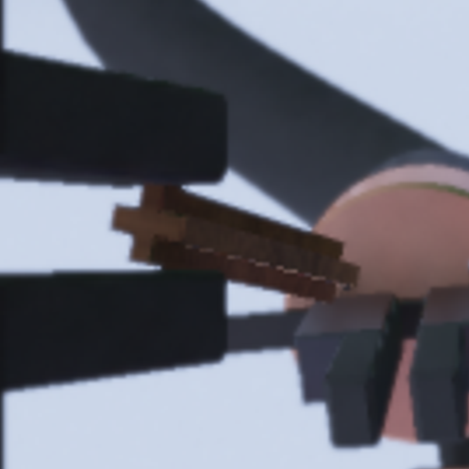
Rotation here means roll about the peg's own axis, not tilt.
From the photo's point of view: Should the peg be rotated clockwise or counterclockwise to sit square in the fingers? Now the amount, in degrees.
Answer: counterclockwise, 9°

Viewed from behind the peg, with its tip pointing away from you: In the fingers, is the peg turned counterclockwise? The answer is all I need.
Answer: no

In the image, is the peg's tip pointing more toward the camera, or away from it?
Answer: away
